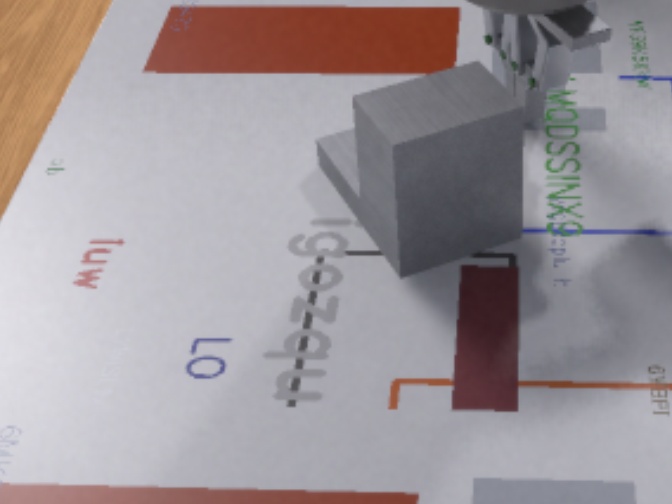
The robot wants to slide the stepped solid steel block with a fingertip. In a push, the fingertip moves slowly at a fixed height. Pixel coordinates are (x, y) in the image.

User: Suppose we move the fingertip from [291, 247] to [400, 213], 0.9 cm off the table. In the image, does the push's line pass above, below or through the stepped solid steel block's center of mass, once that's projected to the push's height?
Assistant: Through it

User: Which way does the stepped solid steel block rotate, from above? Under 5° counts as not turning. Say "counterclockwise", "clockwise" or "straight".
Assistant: straight
